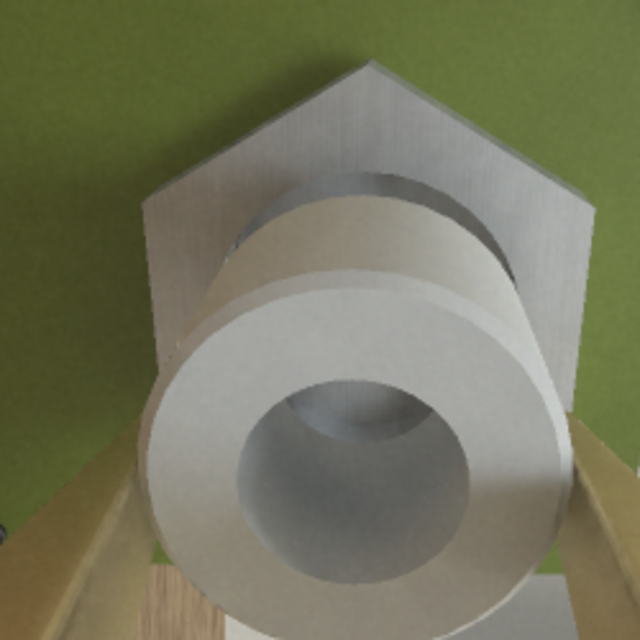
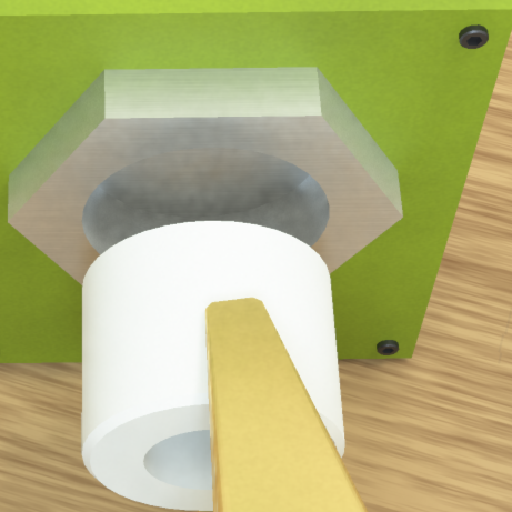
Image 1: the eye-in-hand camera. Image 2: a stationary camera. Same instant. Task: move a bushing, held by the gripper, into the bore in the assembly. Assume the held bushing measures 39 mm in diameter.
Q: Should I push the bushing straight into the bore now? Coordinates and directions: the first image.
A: Yes. It's lined up and straight, so push it straight in.

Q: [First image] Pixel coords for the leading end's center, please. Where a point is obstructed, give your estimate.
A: [362, 363]

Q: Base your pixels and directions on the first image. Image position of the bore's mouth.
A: [365, 329]

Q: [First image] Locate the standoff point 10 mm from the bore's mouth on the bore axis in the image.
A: [363, 357]

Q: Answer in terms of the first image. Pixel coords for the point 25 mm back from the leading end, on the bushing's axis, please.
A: [354, 463]

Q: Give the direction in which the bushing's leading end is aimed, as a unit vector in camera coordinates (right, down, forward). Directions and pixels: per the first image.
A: [0.03, -0.45, 0.89]

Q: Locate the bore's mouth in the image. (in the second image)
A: [205, 219]

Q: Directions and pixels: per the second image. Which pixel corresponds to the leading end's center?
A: [205, 289]

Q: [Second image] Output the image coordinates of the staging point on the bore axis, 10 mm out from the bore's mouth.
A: [207, 272]

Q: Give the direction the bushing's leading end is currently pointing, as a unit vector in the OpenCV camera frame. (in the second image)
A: [-0.01, -0.85, 0.53]

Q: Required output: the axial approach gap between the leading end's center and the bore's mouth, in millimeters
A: 13 mm

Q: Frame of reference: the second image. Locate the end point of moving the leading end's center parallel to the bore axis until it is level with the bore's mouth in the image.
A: [202, 219]

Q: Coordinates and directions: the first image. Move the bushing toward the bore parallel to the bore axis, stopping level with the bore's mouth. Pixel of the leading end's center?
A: [366, 326]

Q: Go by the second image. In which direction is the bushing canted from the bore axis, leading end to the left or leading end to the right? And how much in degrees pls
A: 0°

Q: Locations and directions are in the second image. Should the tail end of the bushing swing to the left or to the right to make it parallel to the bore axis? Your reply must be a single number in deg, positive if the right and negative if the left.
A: 0
